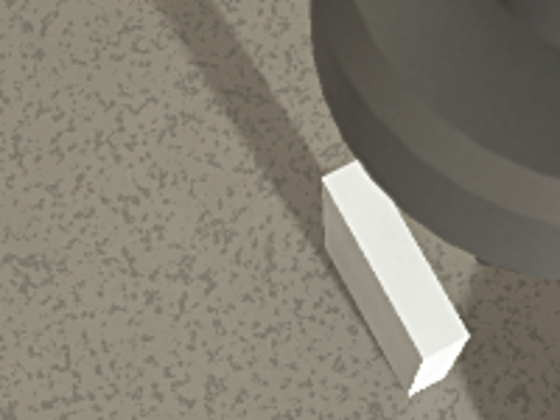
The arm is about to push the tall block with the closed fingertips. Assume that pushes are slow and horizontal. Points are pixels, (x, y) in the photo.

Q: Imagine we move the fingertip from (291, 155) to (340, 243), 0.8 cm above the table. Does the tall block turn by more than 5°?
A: No
